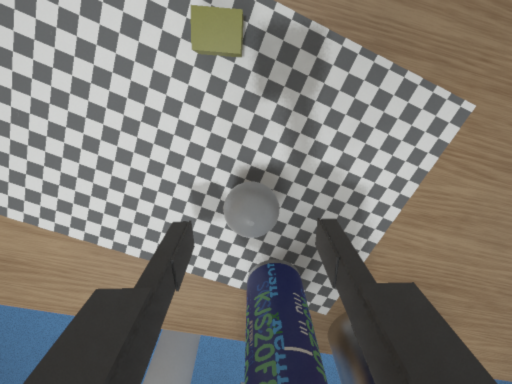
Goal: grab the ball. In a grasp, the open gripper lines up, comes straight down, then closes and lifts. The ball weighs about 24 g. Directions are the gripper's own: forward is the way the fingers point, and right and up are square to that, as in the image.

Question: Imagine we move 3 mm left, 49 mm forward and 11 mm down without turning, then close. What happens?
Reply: It's held firmly, and lifts cleanly.

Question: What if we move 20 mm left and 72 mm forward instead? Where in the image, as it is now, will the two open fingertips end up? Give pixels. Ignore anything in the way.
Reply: (187, 186) and (270, 184)

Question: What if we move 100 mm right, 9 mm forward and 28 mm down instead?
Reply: (360, 260) and (467, 258)

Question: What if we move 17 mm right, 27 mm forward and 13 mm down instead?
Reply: (229, 228) and (329, 226)

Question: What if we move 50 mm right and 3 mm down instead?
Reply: (283, 236) and (404, 234)

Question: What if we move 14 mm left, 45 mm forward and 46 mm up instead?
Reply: (178, 135) and (283, 133)

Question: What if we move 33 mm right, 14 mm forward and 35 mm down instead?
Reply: (253, 266) and (355, 264)
